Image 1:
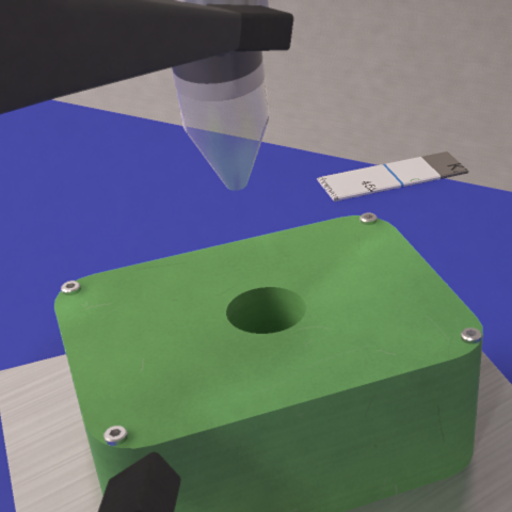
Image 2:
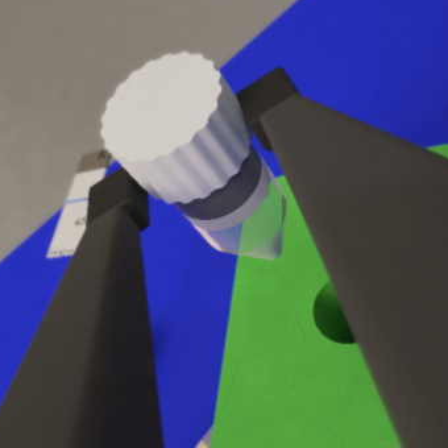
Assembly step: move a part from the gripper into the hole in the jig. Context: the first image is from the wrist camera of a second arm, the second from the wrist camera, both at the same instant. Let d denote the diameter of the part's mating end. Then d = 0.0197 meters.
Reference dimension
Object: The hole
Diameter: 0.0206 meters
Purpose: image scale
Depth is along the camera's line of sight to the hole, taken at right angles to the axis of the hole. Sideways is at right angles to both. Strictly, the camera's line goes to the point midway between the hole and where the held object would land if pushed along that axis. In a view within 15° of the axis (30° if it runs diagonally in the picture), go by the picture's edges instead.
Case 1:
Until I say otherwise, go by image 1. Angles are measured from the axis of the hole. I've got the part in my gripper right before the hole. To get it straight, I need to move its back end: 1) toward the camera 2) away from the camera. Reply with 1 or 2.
2

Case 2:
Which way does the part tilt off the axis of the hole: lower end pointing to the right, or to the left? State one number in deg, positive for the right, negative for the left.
2.5

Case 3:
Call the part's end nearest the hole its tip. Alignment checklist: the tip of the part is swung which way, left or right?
right

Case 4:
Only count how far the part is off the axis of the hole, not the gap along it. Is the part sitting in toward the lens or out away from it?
out

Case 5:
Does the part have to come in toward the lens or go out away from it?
in

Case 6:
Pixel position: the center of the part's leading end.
(236, 184)

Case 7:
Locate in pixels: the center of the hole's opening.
(266, 309)

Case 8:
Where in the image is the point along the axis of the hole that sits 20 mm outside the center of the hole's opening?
(260, 243)

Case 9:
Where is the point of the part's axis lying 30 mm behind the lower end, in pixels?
(218, 69)

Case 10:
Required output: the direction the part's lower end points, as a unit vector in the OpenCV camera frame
[0.07, 0.75, 0.66]

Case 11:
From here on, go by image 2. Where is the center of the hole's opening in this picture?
(350, 306)

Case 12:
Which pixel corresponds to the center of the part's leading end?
(273, 250)

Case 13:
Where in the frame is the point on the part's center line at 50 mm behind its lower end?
(174, 124)

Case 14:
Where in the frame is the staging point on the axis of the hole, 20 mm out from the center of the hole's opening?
(319, 267)

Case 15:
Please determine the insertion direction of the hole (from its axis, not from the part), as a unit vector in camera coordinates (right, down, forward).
[0.55, 0.61, 0.57]

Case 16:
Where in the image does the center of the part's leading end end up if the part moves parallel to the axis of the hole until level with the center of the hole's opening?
(330, 318)

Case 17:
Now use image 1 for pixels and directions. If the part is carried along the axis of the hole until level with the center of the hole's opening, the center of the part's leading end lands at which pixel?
(248, 301)

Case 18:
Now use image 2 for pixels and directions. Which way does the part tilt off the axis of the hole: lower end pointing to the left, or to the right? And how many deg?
Left, 1.4°

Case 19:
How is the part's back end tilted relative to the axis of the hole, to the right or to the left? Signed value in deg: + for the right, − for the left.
1.4
